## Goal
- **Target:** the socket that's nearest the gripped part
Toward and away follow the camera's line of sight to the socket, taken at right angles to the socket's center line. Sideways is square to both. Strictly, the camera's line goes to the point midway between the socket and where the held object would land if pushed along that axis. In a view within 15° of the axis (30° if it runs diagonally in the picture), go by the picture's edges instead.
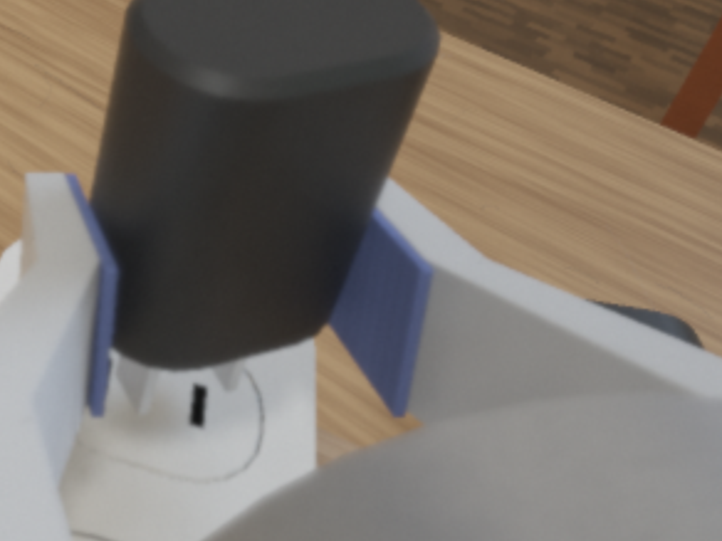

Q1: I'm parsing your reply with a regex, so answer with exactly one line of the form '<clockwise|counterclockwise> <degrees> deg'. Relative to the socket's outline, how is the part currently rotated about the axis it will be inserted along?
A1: counterclockwise 35 deg
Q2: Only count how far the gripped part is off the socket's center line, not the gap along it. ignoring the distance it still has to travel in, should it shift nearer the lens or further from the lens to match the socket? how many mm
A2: further from the lens, 0.8 mm
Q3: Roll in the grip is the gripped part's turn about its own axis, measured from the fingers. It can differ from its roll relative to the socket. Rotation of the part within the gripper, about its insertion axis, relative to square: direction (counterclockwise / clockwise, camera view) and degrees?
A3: counterclockwise, 15°
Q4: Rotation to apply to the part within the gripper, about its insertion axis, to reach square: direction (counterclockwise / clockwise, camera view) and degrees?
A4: clockwise, 15°
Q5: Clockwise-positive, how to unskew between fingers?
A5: +15°
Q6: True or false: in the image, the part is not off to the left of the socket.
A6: True
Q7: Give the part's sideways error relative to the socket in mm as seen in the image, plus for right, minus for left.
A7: +2.7 mm
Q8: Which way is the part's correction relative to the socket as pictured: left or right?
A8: Left
